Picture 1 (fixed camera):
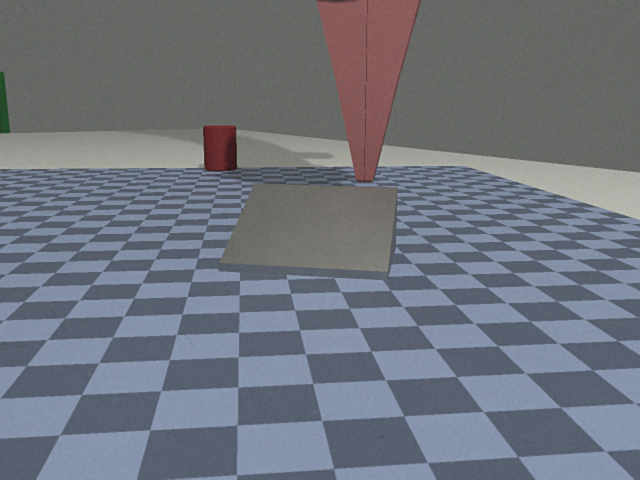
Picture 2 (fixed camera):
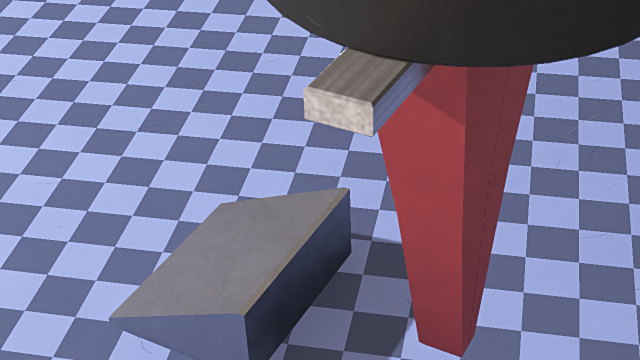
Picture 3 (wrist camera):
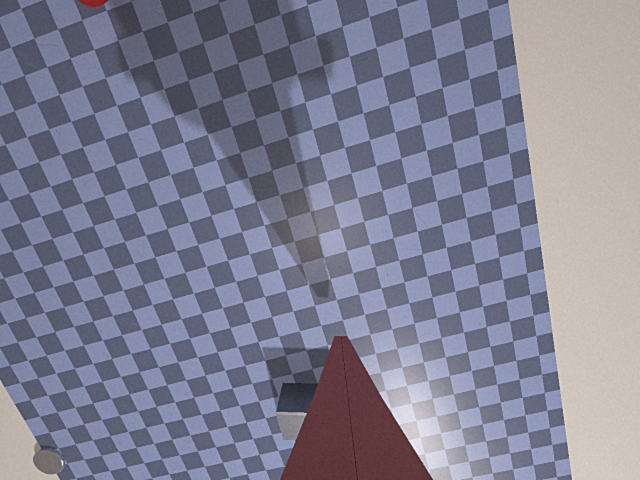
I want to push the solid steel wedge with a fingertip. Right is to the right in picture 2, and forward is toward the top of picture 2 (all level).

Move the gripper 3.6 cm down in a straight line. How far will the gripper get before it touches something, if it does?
About 2.1 cm
